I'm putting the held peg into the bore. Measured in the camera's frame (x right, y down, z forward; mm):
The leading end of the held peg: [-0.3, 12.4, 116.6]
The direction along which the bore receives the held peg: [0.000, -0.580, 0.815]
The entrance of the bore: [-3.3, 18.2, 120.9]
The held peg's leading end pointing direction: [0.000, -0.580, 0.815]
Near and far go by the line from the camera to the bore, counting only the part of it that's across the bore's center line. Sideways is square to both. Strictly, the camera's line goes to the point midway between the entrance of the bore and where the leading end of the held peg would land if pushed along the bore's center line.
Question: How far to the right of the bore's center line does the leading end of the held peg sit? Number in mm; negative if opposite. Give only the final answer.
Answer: 3

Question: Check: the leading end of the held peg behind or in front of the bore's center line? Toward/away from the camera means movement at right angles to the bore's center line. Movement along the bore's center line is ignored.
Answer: In front

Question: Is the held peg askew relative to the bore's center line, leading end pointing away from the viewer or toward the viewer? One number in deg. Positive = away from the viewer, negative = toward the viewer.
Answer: 0
